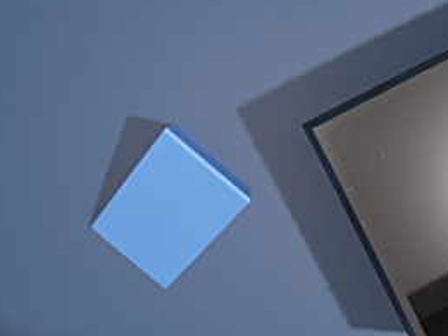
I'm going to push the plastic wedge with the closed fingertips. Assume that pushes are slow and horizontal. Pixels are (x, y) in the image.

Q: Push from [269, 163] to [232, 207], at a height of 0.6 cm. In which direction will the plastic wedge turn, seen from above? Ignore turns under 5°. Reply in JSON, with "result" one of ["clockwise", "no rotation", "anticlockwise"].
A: {"result": "clockwise"}
